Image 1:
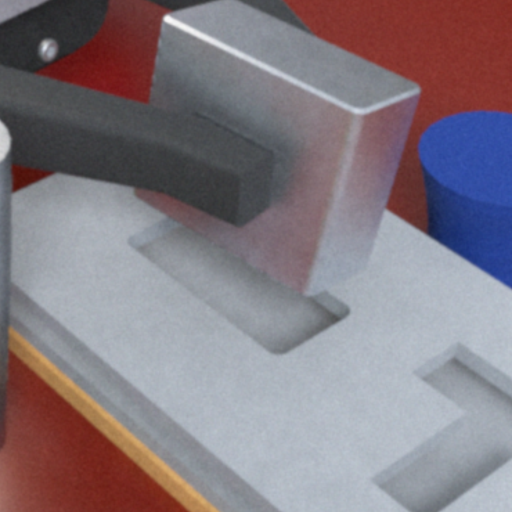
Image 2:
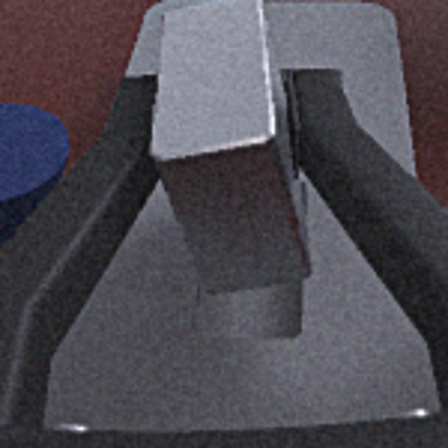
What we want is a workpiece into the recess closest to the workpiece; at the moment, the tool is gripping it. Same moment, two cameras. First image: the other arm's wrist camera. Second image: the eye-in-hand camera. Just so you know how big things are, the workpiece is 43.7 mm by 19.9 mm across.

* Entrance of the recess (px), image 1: (235, 274)
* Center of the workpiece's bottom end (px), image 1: (247, 230)
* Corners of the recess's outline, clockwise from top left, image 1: (122, 240), (199, 201), (355, 311), (277, 358)
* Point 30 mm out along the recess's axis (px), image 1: (248, 145)
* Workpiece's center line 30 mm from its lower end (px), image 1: (282, 82)
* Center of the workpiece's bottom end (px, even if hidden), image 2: (253, 205)
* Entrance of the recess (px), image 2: (254, 251)
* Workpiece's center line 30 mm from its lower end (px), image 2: (218, 91)
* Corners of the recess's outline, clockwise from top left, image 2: (215, 176), (307, 179), (301, 339), (190, 334)
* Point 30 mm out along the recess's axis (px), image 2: (252, 145)
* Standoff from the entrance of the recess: 11.9 mm
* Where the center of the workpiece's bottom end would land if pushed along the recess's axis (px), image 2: (254, 244)
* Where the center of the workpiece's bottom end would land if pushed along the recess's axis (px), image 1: (242, 279)
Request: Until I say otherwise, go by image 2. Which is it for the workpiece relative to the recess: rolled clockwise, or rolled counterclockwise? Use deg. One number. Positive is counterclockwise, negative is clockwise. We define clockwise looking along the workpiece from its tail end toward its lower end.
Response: 7
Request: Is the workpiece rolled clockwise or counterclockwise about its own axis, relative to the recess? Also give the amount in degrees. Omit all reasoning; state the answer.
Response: Counterclockwise, 7 deg
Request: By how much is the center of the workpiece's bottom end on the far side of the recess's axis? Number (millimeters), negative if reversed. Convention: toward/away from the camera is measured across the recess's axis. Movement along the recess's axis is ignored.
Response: 1.9
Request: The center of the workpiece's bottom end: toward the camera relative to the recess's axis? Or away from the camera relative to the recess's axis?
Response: Away
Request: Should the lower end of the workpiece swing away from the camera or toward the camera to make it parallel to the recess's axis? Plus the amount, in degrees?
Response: 0 deg
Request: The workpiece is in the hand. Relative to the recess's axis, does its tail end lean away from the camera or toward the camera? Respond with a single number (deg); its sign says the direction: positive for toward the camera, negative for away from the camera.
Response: 0
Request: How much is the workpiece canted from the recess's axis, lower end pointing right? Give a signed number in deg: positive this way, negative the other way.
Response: 11
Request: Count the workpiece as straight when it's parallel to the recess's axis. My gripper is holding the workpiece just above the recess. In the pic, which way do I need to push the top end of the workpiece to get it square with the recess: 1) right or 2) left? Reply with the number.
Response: 1
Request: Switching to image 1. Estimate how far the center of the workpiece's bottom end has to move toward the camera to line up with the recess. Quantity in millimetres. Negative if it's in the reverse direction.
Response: -1.3
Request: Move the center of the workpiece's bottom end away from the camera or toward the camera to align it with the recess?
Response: Away
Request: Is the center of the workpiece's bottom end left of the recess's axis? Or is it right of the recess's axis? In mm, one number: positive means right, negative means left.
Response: 1.4
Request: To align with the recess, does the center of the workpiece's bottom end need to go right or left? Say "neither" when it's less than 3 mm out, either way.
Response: neither
